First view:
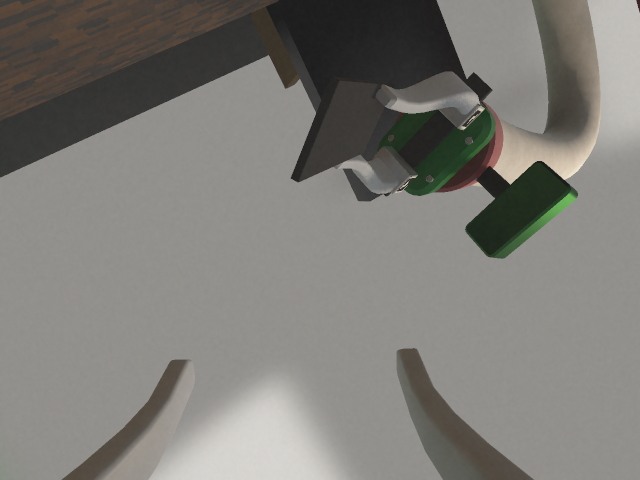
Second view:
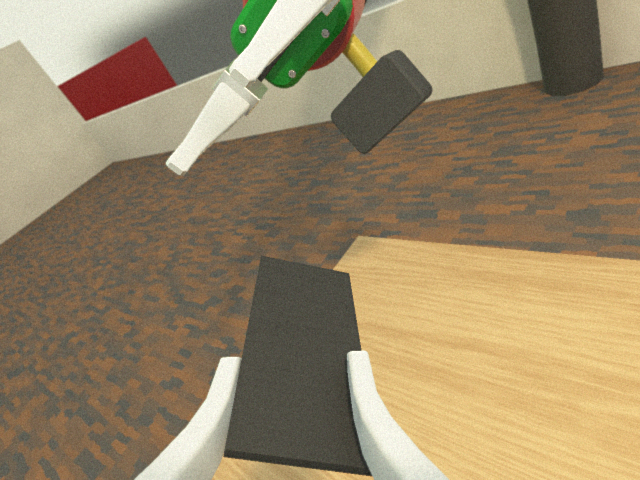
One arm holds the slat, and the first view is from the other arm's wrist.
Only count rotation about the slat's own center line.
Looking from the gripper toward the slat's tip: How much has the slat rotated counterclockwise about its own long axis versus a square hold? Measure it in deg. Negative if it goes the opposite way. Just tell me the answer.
-17
